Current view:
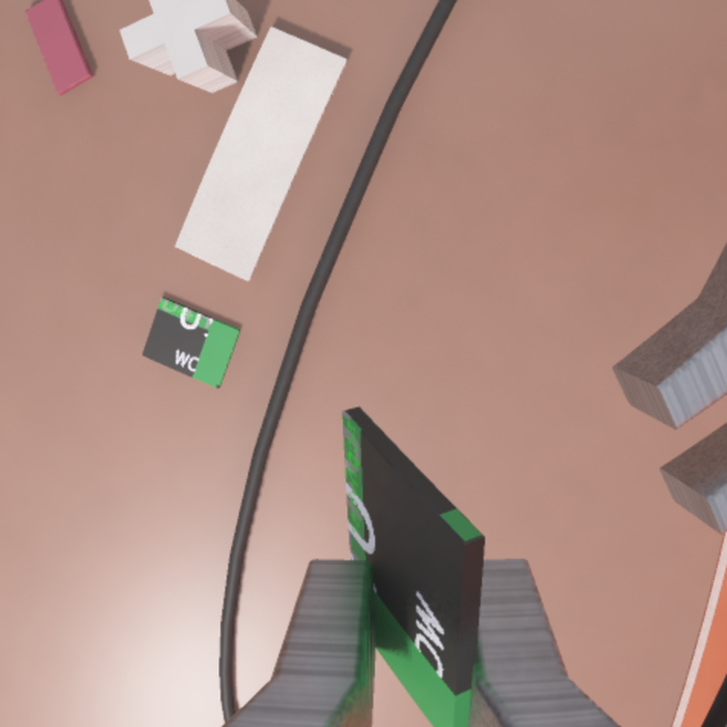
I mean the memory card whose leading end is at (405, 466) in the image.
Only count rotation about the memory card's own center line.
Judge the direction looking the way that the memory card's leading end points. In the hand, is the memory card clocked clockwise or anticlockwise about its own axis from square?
Clockwise

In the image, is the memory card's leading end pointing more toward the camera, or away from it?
Toward

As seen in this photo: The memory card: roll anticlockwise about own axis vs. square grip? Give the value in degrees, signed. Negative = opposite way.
29

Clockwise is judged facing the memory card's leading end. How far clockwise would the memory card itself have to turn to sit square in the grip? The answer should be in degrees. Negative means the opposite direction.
29
